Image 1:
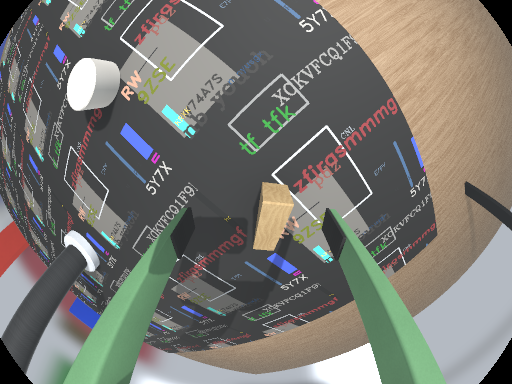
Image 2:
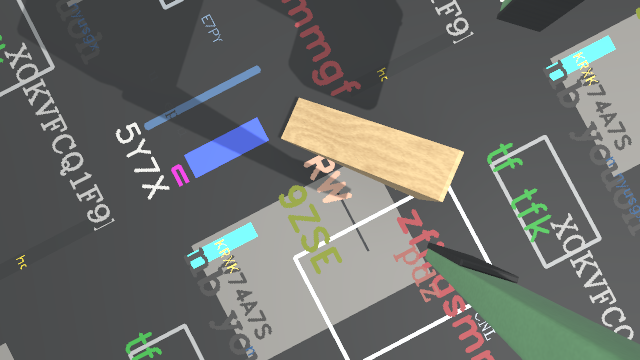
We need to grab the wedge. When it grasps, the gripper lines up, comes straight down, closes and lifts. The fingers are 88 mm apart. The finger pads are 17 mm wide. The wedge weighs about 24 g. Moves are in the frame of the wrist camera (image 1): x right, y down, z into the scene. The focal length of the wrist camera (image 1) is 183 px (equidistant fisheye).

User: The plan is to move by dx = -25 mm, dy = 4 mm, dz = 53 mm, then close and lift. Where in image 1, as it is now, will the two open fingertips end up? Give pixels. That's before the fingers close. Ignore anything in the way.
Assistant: (187, 213) and (277, 215)

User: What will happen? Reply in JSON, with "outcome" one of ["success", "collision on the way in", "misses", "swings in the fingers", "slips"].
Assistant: {"outcome": "collision on the way in"}

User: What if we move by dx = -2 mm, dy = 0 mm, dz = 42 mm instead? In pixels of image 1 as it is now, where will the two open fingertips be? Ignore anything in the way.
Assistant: (206, 211) and (304, 212)

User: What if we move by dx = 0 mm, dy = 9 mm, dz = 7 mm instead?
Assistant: (197, 228) and (319, 229)

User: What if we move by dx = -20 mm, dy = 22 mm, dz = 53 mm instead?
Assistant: (192, 231) and (282, 234)

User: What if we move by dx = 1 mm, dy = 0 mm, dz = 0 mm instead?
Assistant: (194, 217) and (324, 218)

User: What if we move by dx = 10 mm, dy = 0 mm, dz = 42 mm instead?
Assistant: (219, 211) and (316, 212)

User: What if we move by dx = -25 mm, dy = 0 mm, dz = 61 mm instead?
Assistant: (190, 208) and (276, 210)
